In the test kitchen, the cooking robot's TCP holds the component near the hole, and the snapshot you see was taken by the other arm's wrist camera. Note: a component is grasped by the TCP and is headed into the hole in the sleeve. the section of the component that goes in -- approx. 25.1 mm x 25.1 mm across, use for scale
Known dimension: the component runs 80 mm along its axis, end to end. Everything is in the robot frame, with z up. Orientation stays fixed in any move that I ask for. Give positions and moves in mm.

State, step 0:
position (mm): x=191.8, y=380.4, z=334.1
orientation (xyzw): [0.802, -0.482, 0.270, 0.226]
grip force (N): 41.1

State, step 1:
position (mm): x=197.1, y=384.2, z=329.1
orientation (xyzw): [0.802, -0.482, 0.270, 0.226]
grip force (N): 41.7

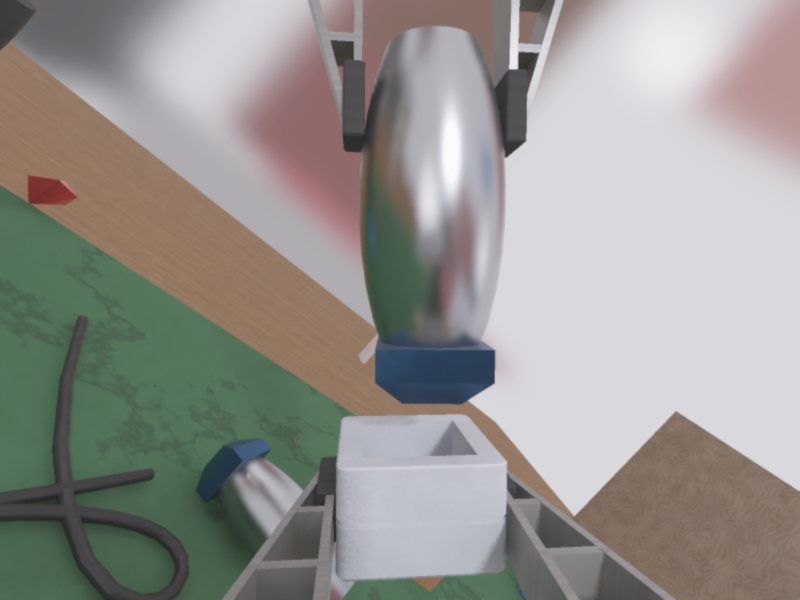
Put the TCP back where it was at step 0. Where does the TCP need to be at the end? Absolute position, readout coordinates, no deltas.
x=191.8, y=380.4, z=334.1

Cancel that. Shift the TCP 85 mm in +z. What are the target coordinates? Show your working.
Now at x=197.1, y=384.2, z=329.1
Move by x=0.0, y=0.0, z=85.0
x: 197.1 + 0.0 = 197.1
y: 384.2 + 0.0 = 384.2
z: 329.1 + 85.0 = 414.1
=> x=197.1, y=384.2, z=414.1

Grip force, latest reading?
41.7 N
